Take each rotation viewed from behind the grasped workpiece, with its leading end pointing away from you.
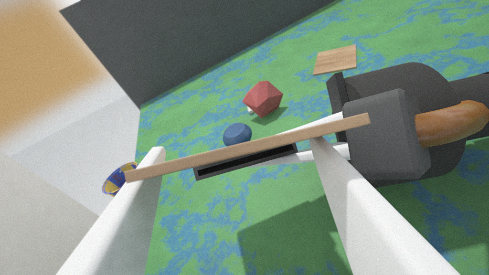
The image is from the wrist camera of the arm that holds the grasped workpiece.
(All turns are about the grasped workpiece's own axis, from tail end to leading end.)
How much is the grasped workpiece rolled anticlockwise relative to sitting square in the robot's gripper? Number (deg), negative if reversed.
+9.4
